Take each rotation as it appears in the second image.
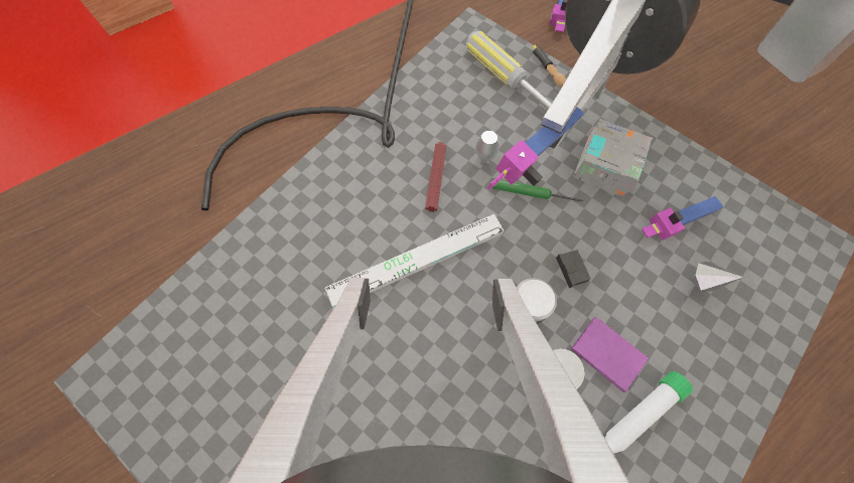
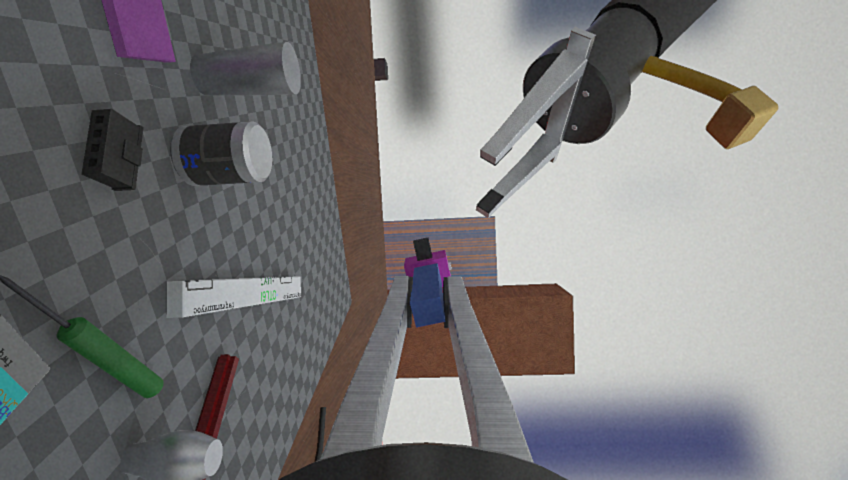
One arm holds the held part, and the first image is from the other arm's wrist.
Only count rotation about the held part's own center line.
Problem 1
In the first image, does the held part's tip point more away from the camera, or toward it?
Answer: Toward
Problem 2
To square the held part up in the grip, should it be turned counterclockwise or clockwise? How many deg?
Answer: Clockwise, 13°
